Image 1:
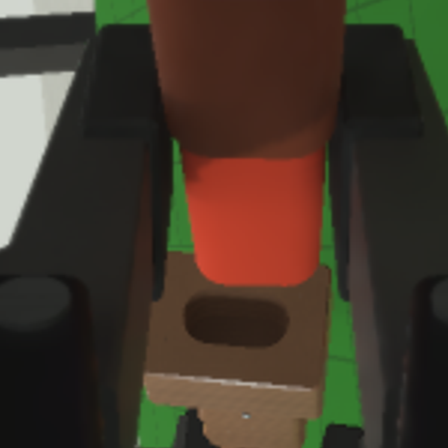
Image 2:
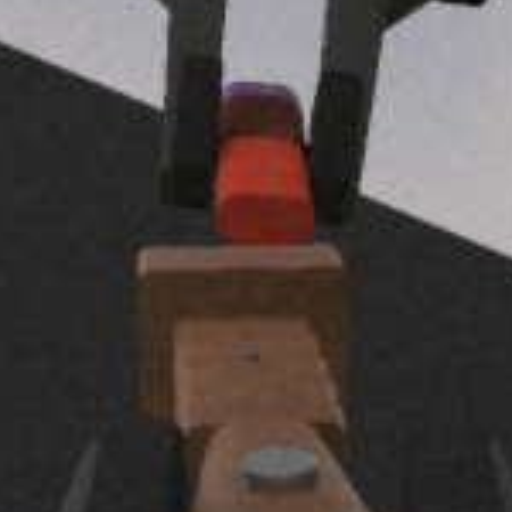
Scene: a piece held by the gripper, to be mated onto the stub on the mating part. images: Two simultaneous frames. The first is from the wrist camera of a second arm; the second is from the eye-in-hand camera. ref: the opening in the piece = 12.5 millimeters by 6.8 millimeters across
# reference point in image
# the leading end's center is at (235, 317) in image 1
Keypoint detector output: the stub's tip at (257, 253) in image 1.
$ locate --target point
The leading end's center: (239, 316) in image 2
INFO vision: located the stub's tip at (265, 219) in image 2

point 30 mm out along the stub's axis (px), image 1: (261, 341)
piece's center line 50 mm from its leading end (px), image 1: (259, 445)
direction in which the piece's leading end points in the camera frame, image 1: [-0.06, -0.55, -0.83]
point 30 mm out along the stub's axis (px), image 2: (269, 294)
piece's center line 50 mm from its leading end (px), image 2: (270, 480)
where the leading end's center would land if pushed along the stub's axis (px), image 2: (238, 239)
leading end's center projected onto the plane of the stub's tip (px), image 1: (227, 226)

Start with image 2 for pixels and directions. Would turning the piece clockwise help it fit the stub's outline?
Yes.

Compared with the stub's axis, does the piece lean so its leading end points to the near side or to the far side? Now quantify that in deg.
far side, 4 degrees

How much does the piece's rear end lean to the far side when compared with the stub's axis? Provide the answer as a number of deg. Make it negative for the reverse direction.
-4

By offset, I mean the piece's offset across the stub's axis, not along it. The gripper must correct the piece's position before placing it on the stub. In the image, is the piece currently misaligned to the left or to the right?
To the left

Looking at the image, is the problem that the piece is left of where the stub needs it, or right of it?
It's left of it.

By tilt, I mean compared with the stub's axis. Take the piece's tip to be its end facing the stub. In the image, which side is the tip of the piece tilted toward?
Left

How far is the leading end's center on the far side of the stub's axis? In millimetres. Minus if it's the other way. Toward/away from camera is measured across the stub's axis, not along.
2.4

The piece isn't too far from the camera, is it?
Yes, it is.
